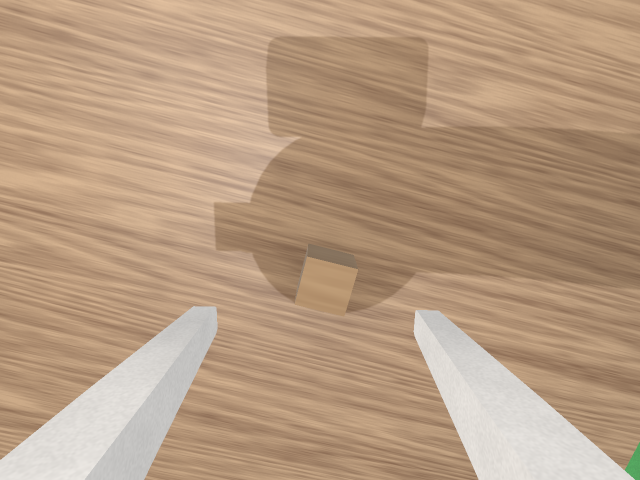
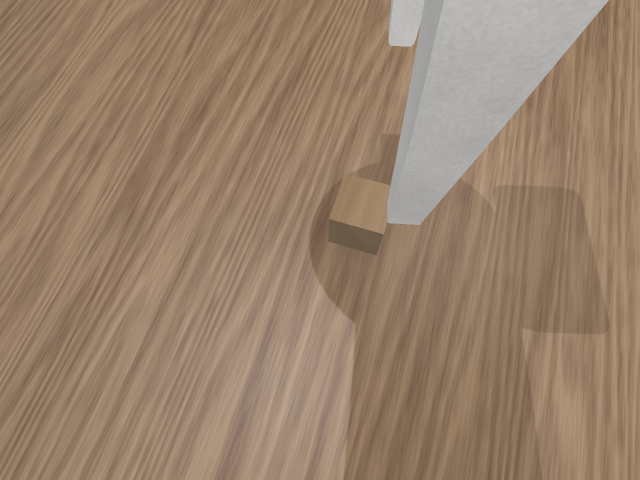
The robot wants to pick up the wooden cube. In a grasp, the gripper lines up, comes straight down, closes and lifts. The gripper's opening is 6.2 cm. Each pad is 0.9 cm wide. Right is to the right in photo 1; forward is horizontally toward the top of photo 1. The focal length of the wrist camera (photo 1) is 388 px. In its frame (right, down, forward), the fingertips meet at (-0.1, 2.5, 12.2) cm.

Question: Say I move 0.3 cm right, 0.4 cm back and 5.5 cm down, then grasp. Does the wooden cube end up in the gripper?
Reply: Yes

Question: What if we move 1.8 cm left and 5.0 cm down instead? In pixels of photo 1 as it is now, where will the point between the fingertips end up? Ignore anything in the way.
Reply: (275, 270)

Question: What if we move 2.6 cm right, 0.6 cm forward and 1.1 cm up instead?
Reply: (406, 314)

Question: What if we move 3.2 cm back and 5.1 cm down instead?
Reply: (317, 335)

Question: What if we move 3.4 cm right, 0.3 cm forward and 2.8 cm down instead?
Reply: (406, 280)

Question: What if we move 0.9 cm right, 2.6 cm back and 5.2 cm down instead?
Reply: (337, 323)

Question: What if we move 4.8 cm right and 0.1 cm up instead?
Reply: (468, 320)
